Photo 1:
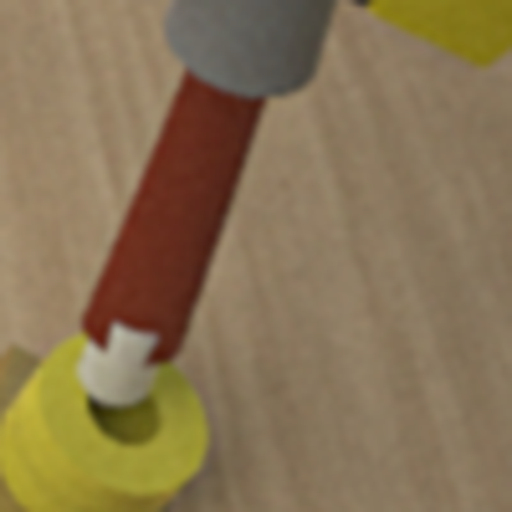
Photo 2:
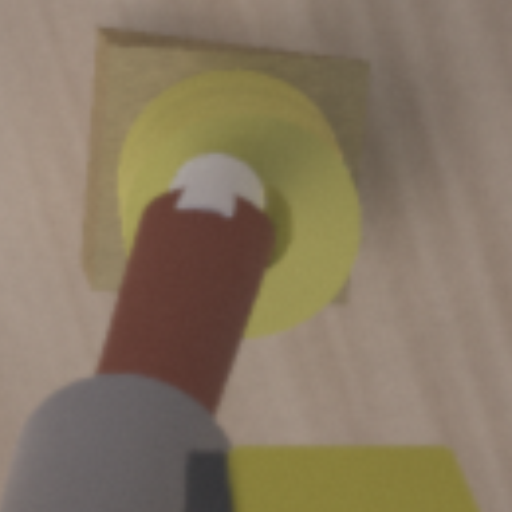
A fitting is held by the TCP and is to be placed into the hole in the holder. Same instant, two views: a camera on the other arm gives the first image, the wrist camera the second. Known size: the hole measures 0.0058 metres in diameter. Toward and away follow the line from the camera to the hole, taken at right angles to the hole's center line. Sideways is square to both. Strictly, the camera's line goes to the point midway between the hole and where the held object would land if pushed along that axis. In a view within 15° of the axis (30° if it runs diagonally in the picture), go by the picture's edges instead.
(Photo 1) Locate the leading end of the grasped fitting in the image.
(114, 377)

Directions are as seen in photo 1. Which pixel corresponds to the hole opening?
(124, 411)

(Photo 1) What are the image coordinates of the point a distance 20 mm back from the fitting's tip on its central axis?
(189, 182)

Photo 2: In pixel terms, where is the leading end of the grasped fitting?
(217, 198)

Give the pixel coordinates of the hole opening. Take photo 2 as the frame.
(242, 227)

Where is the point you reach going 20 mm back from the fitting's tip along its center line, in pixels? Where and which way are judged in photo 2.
(167, 356)

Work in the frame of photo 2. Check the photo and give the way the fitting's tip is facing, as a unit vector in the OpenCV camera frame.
[0.19, -0.15, 0.97]

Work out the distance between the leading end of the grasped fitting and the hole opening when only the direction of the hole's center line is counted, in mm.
0.7

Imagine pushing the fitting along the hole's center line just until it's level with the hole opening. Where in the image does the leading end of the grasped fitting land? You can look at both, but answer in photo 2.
(216, 193)

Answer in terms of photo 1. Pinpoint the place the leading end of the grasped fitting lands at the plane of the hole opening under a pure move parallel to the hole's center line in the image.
(110, 382)

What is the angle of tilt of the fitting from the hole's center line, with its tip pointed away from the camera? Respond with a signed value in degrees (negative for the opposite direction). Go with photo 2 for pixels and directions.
3.3

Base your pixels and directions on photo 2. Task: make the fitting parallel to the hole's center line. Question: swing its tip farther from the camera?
No

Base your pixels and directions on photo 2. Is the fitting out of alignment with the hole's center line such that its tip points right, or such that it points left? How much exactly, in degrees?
11.0 degrees right

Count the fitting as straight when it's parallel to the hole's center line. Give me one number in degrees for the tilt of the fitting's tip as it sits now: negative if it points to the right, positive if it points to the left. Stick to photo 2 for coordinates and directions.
-11.0°

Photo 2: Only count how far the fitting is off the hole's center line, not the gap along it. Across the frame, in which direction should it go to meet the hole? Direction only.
right

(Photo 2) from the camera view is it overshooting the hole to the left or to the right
to the left

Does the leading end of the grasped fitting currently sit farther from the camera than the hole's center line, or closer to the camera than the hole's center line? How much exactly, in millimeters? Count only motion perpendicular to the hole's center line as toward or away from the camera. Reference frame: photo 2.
2.3 mm closer

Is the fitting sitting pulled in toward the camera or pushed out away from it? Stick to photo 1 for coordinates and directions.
Pushed out away from the camera, 1.3 mm.
